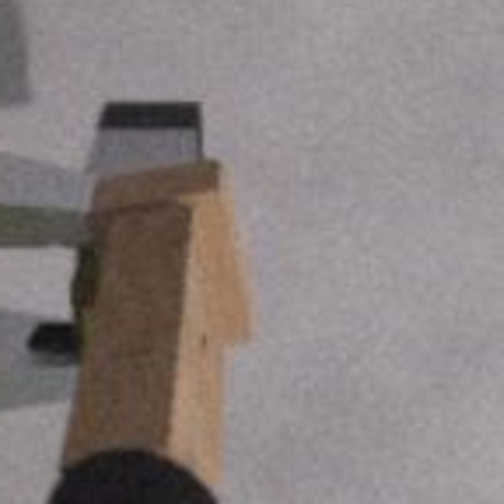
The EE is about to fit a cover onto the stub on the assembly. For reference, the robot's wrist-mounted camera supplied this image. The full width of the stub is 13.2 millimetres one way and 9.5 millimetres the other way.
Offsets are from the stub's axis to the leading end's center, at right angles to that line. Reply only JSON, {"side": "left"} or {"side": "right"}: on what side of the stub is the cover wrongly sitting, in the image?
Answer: {"side": "right"}
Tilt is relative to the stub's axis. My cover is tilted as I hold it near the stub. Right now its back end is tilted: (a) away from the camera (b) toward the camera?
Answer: b
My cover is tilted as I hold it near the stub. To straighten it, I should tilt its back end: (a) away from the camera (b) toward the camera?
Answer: a
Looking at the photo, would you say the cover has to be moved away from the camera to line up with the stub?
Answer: Yes
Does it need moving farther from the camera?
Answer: Yes.
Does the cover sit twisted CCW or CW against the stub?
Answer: It sits twisted 9° CCW.
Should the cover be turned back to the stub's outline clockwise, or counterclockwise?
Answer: clockwise
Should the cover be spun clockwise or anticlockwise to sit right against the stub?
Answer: clockwise
